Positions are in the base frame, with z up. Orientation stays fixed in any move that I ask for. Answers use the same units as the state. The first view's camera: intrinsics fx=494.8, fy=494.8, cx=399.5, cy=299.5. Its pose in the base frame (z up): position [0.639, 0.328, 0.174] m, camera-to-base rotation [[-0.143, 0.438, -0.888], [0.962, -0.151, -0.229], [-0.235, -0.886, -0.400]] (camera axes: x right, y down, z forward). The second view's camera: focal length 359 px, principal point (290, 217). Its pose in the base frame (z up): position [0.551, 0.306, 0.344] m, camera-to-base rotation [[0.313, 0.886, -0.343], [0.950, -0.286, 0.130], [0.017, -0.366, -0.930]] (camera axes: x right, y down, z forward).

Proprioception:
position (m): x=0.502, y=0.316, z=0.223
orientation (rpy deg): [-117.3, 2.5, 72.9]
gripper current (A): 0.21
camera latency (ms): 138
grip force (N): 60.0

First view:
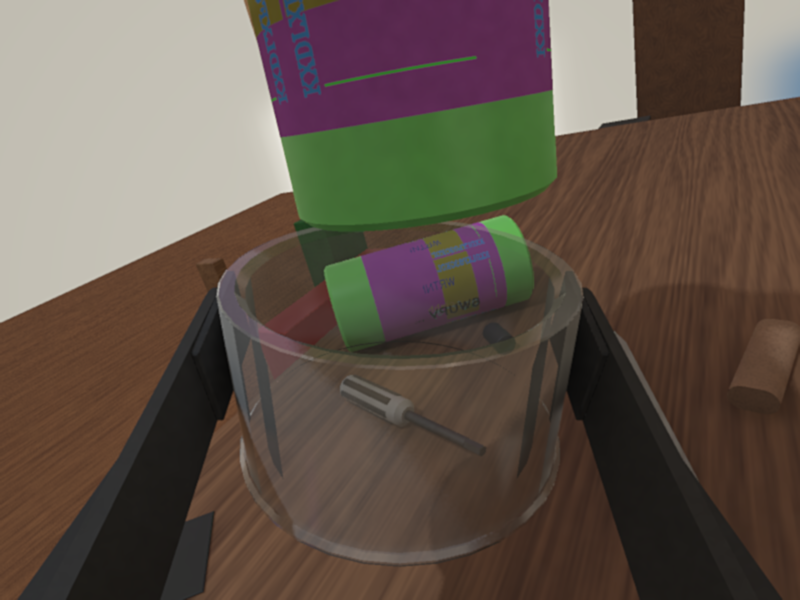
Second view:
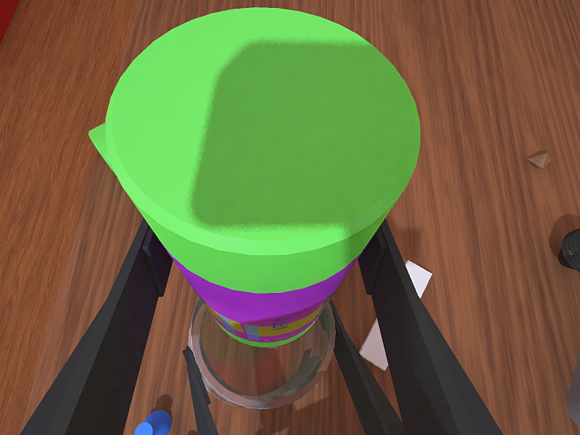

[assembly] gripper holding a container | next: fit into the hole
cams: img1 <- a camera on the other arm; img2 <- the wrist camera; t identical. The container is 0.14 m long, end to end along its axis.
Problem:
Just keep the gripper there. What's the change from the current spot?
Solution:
x=0.000, y=0.000, z=0.000
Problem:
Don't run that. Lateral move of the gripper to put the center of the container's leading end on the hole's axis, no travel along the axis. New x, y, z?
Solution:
x=0.522, y=0.312, z=0.224
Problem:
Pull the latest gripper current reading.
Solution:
0.21 A
